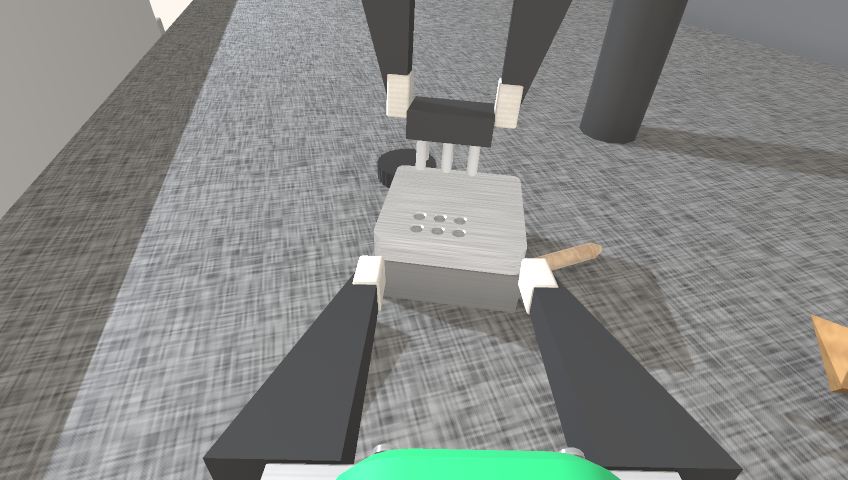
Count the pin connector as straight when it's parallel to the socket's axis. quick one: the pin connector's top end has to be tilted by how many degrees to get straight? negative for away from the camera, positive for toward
+6°

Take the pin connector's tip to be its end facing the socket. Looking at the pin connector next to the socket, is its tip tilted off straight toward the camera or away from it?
Its tip is tilted off toward the camera.

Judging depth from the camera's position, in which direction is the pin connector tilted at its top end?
Away from the camera's position

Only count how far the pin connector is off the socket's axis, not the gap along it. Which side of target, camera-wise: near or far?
Near.

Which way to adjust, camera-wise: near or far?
Far.

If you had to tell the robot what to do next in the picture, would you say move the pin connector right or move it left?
I'd say move it left.

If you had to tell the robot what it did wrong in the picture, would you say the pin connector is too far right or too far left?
I'd say it's too far right.

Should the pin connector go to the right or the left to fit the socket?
It should go to the left.
